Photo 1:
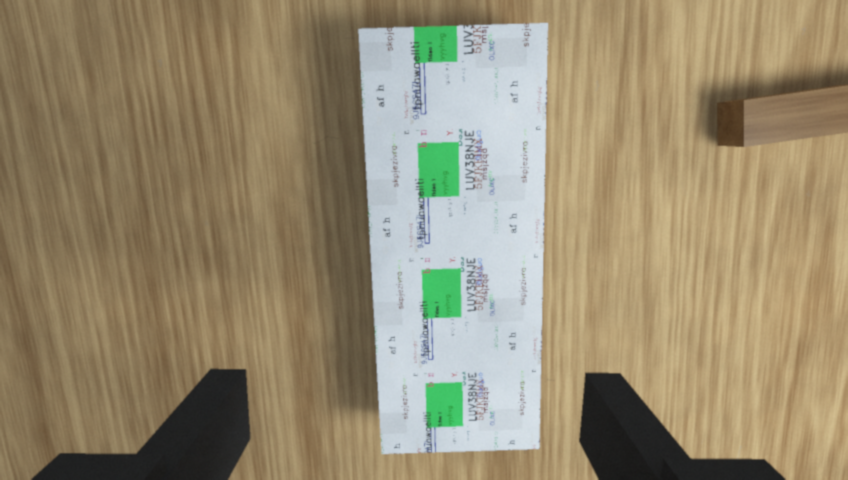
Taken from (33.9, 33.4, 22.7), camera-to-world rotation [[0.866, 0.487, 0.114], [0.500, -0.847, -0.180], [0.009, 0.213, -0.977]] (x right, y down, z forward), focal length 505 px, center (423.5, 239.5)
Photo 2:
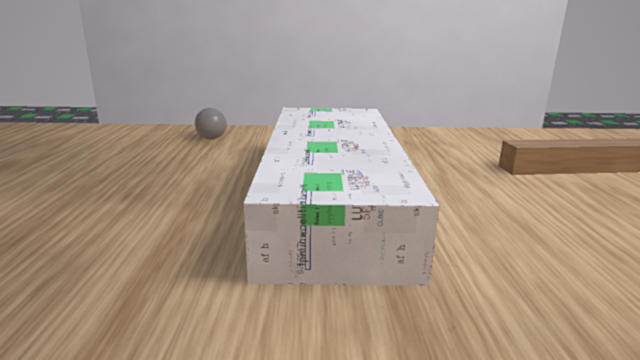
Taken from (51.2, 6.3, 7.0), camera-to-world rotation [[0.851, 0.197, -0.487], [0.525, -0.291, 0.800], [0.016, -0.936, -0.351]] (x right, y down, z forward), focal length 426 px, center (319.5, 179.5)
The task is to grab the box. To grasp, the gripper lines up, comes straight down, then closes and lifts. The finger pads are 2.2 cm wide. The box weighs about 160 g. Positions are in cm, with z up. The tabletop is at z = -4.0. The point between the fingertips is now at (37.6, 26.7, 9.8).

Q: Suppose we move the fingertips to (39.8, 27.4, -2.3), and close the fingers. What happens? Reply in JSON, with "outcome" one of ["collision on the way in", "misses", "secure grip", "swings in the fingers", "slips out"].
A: {"outcome": "secure grip"}

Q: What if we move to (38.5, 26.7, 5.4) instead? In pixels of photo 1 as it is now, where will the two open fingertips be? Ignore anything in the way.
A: (310, 351) and (564, 354)

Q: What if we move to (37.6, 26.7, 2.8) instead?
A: (304, 314) and (529, 317)

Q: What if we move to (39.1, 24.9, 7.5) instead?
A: (289, 431) and (567, 433)

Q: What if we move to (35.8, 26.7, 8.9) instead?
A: (202, 360) and (521, 364)

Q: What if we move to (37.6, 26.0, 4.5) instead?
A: (286, 345) and (529, 347)

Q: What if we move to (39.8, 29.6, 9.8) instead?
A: (367, 356) and (705, 360)

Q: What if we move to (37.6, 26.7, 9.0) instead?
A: (257, 390) and (573, 393)
